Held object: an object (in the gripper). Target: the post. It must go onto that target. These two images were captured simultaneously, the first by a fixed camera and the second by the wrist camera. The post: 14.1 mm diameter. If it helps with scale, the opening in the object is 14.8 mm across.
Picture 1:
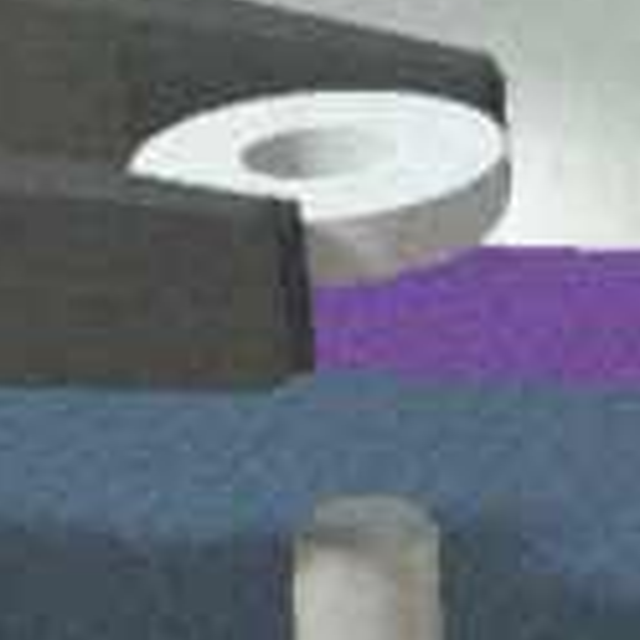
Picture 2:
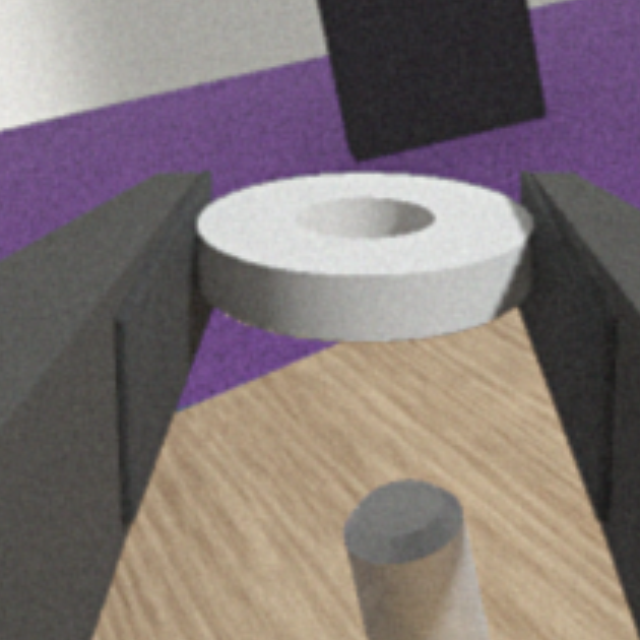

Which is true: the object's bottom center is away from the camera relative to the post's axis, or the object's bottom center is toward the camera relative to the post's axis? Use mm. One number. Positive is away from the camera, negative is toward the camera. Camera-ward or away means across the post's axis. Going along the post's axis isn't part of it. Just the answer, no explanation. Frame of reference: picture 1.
-0.6
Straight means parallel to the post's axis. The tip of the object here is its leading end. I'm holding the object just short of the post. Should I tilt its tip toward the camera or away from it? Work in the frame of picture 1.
Toward the camera.
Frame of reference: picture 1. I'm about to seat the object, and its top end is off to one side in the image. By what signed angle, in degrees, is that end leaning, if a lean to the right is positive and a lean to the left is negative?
-3°
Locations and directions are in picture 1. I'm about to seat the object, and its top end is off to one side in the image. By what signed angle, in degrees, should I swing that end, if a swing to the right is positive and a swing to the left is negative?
3°
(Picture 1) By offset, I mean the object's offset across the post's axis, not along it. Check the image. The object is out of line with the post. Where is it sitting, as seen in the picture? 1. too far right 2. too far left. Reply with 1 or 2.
2
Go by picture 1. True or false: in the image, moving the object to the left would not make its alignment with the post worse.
False
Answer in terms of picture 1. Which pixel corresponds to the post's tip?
(364, 511)
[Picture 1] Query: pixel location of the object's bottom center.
(323, 216)
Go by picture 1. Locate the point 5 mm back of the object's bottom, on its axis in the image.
(319, 167)
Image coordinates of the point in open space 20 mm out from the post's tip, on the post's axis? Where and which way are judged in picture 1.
(357, 309)
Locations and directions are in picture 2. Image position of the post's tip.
(399, 506)
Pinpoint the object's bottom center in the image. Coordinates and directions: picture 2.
(365, 276)
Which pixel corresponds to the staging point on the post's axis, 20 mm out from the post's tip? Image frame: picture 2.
(364, 348)
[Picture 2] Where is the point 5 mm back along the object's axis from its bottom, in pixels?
(365, 230)
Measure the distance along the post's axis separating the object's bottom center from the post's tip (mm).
29.3
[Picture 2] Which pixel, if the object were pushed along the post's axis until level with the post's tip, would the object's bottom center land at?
(417, 515)
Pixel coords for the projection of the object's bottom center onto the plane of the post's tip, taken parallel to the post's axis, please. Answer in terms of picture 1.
(334, 513)
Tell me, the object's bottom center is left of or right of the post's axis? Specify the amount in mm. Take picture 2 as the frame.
1.7 mm right
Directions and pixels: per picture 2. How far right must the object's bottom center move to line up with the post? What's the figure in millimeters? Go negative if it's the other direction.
-1.7
